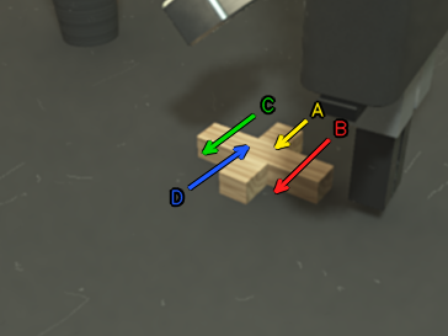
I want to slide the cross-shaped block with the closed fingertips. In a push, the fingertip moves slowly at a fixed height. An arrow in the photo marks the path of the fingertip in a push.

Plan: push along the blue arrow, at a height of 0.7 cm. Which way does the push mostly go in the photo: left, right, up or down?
right

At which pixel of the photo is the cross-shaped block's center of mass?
(262, 161)

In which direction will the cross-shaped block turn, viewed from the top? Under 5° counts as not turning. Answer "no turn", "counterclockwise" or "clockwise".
clockwise
